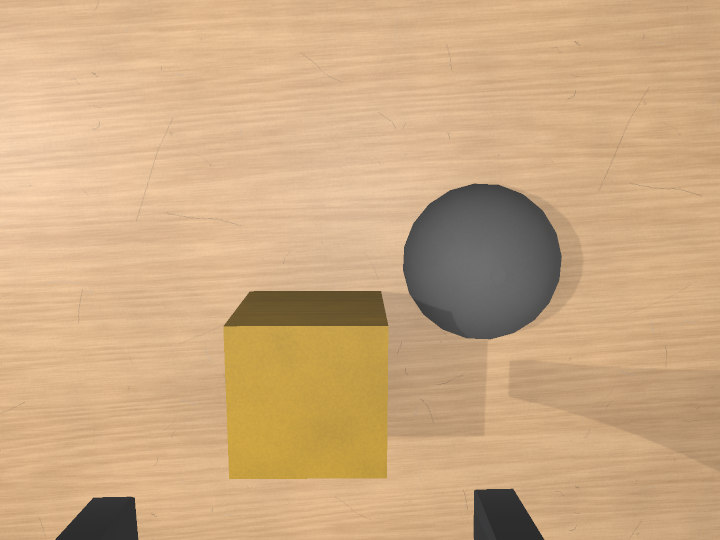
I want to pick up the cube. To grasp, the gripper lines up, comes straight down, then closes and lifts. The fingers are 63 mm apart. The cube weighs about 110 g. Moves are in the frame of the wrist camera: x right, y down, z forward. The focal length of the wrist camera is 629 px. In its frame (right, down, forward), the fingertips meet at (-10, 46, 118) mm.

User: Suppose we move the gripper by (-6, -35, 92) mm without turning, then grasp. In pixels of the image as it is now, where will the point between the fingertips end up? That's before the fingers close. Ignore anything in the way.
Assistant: (311, 304)

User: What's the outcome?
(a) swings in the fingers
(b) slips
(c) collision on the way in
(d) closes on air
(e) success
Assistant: e
